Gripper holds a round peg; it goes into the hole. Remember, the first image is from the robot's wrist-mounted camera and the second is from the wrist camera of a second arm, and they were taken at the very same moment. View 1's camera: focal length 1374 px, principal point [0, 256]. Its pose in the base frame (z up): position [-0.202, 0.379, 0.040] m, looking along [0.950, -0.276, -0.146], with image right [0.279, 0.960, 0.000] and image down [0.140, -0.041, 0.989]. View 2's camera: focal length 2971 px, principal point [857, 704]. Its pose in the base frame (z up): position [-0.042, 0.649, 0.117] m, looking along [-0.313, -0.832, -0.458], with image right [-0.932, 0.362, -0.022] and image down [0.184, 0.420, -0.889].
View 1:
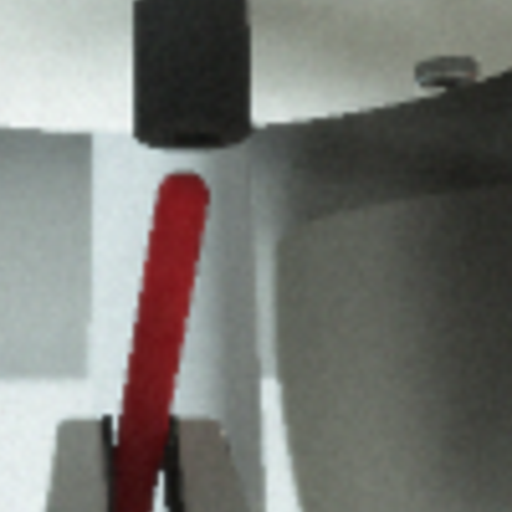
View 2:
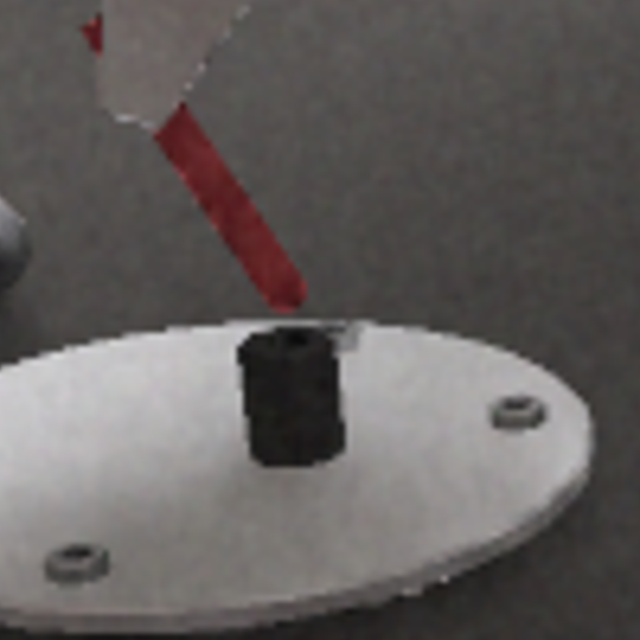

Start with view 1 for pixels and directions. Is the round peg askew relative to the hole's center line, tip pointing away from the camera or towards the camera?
Towards
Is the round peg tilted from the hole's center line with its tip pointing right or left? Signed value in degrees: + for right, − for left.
11
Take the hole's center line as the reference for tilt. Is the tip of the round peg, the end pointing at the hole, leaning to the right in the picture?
Yes
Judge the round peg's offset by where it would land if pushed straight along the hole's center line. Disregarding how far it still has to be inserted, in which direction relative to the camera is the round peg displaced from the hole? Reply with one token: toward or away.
toward
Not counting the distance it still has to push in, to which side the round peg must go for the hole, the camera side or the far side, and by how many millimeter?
To the far side, 1.5 mm.
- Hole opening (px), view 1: [192, 139]
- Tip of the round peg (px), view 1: [187, 172]
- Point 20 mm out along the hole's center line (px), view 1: [197, 377]
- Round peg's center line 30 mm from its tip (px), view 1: [132, 487]
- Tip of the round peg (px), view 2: [297, 308]
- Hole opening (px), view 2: [285, 341]
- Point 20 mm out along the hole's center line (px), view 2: [263, 148]
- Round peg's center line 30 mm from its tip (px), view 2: [121, 50]
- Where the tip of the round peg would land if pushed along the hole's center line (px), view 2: [300, 338]
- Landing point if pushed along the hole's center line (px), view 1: [186, 135]
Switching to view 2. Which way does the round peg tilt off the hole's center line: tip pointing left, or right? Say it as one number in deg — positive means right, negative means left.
28
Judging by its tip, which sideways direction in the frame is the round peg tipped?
Right
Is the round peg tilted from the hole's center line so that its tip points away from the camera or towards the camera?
Towards
